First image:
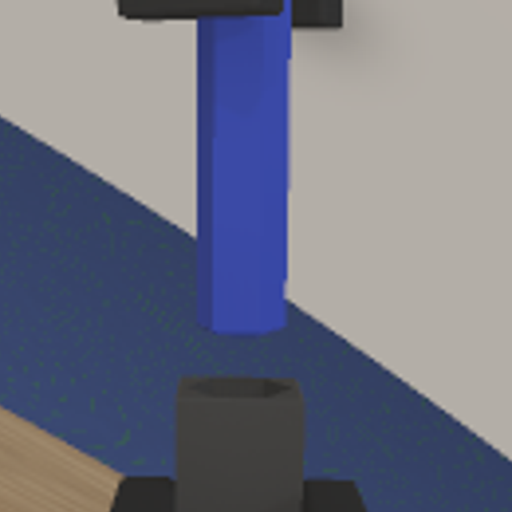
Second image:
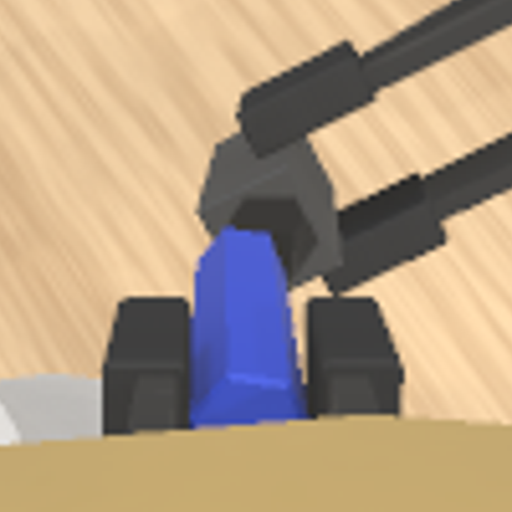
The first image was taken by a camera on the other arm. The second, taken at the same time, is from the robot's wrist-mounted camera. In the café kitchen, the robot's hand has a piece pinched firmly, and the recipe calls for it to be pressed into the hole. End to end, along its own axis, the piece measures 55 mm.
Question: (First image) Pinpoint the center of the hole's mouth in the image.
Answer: (239, 387)
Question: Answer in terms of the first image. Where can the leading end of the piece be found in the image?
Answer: (240, 328)
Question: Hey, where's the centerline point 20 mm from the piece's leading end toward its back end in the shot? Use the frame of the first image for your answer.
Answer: (242, 179)
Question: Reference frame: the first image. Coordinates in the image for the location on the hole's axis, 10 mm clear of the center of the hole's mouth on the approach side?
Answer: (240, 311)
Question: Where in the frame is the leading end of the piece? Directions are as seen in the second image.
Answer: (240, 266)
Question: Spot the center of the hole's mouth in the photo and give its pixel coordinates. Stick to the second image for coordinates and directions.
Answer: (269, 239)
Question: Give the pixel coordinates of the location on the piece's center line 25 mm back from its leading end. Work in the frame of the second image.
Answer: (244, 326)
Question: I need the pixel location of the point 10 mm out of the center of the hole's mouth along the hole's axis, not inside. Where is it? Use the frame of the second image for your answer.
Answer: (267, 260)
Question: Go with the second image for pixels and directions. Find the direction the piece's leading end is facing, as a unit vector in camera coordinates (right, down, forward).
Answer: [0.05, -0.34, 0.94]
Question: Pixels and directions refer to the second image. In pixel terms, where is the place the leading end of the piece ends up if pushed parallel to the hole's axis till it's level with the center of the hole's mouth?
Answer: (243, 251)
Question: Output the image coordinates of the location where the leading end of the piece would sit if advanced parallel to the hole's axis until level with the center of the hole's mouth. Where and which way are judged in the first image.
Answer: (239, 381)
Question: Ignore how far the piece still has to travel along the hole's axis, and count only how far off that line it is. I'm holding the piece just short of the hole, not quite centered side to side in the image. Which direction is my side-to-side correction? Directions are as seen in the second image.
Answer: Rightward.
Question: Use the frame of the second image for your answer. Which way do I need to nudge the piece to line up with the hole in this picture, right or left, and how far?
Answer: Right, 3.4 mm
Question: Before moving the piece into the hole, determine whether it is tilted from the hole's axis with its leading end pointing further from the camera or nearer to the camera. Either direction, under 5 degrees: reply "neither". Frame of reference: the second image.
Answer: neither
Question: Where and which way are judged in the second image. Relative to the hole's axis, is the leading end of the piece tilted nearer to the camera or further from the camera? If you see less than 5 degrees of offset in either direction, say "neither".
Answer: neither
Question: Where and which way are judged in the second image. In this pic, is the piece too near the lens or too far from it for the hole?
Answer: Too far
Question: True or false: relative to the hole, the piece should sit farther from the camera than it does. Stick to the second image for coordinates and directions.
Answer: False
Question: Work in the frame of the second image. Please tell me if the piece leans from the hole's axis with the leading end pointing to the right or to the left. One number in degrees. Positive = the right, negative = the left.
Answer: -3
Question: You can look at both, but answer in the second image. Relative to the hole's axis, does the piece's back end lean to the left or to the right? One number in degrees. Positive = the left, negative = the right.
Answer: -3
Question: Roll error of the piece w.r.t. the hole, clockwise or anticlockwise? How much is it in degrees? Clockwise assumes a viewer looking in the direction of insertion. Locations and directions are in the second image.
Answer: 7 degrees clockwise
